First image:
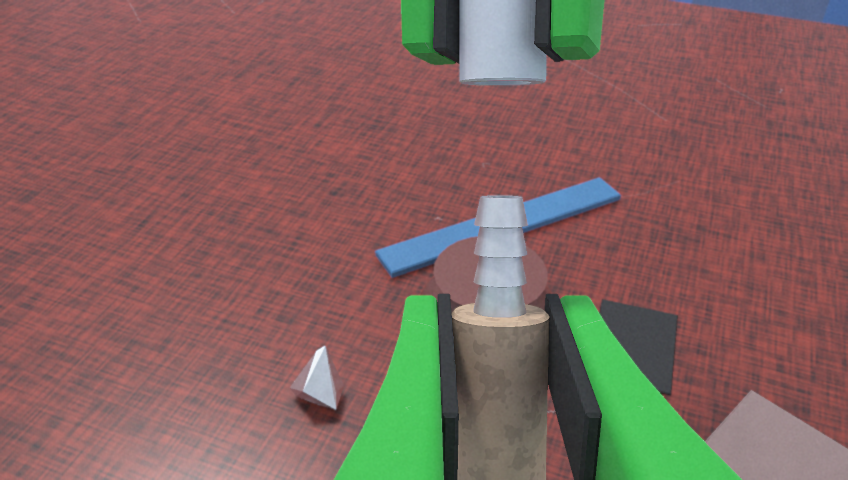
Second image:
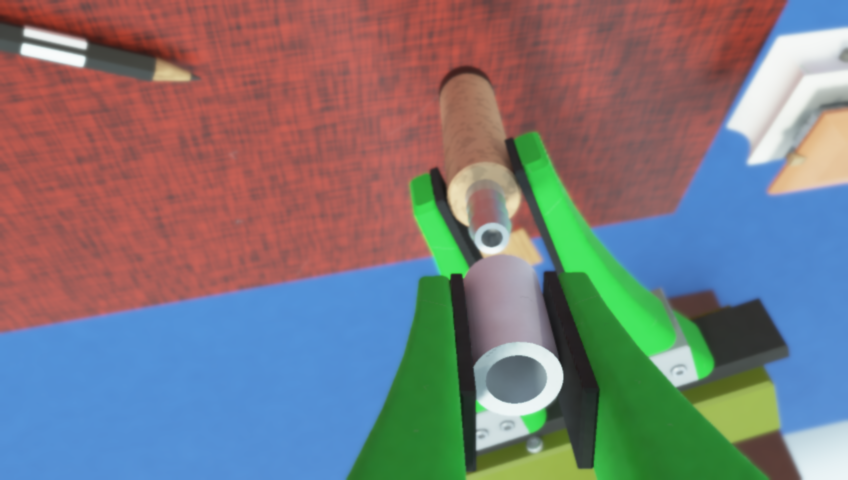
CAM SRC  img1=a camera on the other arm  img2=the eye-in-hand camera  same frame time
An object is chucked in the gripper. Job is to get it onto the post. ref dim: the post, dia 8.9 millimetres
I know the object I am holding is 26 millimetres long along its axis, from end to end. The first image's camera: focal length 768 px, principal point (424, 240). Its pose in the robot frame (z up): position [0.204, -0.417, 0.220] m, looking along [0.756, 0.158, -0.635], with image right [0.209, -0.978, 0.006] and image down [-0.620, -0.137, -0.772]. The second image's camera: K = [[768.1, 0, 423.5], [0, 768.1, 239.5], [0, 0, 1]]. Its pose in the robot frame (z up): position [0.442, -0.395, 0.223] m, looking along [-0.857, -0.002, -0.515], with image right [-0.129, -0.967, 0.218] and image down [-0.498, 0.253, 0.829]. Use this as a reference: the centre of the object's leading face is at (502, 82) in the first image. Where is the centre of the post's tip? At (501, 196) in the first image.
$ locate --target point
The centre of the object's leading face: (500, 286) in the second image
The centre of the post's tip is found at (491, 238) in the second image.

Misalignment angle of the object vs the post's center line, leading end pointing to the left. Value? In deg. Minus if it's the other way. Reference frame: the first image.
0
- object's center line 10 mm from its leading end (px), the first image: (503, 19)
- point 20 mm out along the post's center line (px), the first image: (502, 73)
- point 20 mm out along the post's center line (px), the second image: (501, 291)
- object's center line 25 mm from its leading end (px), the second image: (515, 373)
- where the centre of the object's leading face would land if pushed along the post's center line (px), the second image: (491, 238)
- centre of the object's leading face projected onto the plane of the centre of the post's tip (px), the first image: (500, 196)

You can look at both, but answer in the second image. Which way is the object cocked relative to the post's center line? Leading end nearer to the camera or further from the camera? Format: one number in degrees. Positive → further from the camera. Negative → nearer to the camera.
0

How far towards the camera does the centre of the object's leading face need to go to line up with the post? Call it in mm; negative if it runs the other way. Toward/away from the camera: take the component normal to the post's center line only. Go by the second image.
0.0

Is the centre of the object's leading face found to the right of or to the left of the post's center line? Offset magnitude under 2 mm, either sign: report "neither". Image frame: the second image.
neither
